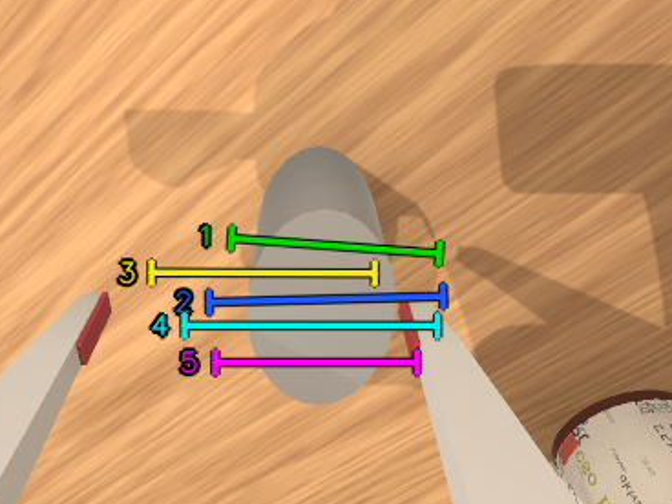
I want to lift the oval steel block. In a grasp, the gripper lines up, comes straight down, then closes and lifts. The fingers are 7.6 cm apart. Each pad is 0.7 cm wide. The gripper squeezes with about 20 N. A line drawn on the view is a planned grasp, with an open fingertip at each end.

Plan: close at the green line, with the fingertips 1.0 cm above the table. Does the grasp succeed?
Yes
